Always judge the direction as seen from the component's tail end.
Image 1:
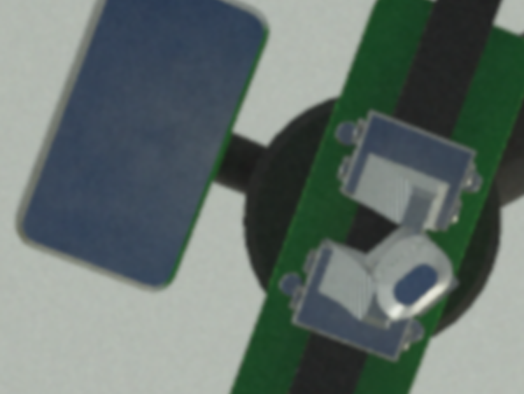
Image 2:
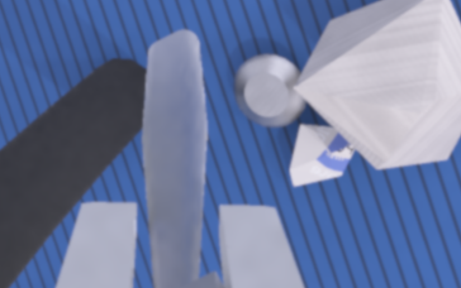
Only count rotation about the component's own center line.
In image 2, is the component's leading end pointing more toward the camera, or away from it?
Away
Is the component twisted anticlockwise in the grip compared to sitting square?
Yes
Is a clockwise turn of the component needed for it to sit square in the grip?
Yes
